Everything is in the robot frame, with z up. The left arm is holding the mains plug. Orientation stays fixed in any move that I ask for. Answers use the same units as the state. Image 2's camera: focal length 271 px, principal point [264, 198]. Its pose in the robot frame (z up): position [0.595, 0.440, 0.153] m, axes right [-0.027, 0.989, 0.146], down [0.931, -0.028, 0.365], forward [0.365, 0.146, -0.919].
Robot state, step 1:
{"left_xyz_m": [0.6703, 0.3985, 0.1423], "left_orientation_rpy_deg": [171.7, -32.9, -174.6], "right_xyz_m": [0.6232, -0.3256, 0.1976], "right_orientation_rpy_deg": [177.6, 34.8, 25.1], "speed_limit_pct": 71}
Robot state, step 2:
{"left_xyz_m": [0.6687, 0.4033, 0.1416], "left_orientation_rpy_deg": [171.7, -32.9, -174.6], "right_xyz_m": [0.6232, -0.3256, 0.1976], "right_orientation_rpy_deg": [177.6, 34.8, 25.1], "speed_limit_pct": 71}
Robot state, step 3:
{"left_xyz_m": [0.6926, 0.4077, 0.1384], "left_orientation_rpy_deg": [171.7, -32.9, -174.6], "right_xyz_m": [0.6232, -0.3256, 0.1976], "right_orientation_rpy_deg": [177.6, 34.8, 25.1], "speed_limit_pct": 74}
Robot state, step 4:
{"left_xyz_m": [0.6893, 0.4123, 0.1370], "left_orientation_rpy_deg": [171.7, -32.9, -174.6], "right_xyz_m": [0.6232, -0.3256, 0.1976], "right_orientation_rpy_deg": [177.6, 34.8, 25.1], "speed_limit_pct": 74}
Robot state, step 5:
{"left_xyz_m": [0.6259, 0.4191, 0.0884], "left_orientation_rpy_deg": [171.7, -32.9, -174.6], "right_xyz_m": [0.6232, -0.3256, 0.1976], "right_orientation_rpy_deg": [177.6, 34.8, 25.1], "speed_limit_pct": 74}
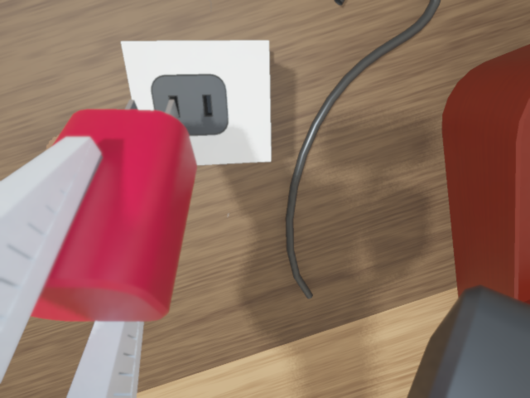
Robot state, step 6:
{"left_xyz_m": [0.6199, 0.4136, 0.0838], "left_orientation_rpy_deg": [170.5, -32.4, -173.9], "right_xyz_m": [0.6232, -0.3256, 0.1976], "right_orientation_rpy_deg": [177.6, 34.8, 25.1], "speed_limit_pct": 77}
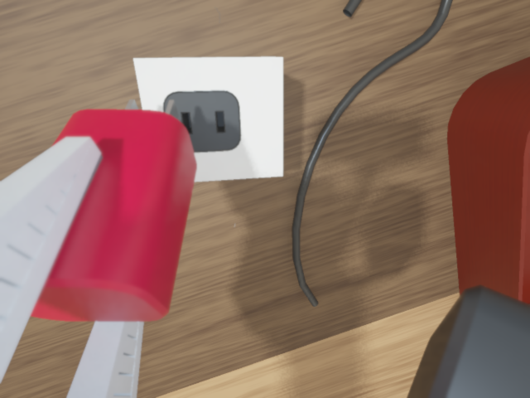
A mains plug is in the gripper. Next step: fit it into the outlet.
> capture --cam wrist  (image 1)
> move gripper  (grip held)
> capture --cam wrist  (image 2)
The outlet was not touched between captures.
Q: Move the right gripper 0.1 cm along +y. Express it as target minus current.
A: [0.0000, 0.0010, 0.0000]
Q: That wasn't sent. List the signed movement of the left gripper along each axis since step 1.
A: [-0.0504, 0.0151, -0.0585]
